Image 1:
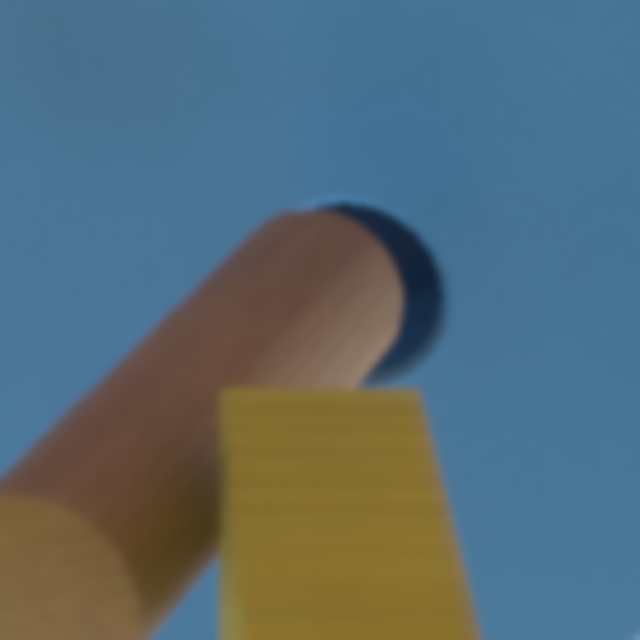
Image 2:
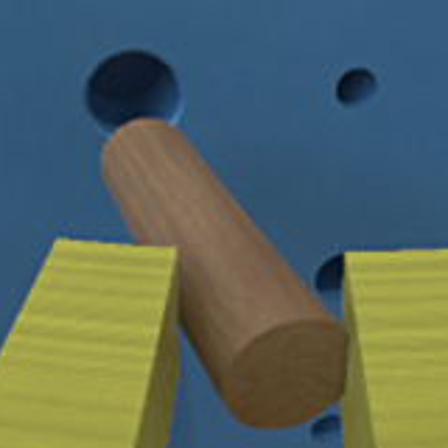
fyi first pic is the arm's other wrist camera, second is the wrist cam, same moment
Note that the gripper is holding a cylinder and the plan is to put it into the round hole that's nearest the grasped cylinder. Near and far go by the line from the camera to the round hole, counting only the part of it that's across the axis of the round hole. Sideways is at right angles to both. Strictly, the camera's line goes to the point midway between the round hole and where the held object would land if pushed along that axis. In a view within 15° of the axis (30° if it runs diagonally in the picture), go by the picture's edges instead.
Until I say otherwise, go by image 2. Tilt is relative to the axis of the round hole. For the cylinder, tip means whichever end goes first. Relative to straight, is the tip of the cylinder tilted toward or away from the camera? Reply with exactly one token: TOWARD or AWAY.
TOWARD

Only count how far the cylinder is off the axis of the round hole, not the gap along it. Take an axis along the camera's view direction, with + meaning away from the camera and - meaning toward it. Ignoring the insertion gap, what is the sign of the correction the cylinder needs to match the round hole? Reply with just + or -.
-

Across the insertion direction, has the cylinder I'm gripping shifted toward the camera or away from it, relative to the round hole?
It has shifted away from the camera.

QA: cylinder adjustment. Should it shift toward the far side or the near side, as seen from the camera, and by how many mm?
Near side, 4.5 mm

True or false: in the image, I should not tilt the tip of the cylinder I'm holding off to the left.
True
